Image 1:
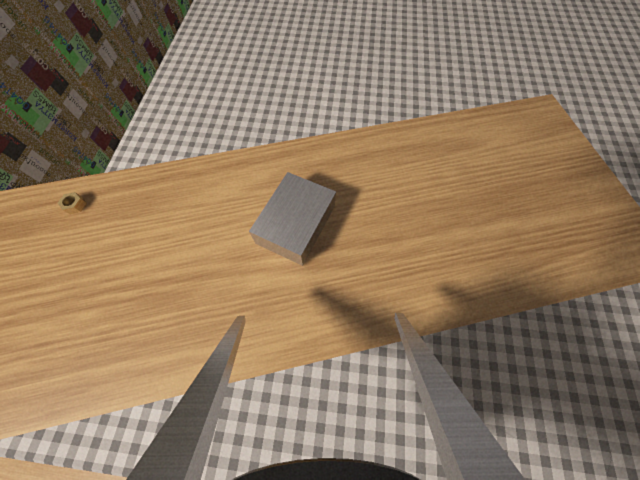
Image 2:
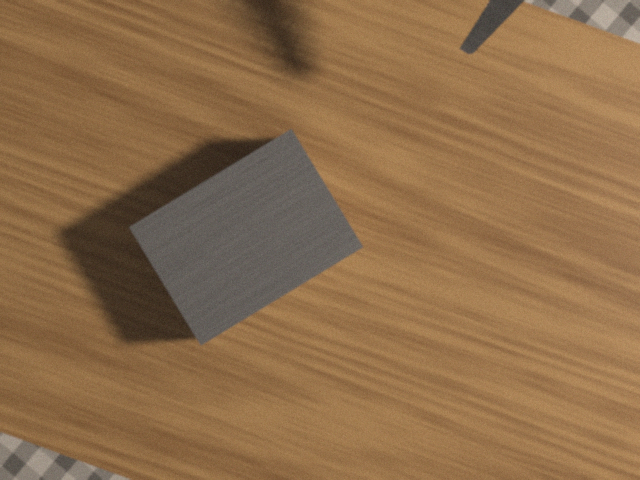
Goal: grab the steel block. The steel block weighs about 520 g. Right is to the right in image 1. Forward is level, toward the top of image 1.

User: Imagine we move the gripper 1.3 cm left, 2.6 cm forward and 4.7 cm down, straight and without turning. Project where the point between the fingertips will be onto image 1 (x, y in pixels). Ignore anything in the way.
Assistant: [303, 292]

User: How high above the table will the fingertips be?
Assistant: -0.5 cm

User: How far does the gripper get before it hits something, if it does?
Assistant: About 4.8 cm

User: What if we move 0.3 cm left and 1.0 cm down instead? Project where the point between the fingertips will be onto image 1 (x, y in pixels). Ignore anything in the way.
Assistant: [315, 319]

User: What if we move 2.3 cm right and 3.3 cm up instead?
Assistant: [365, 306]
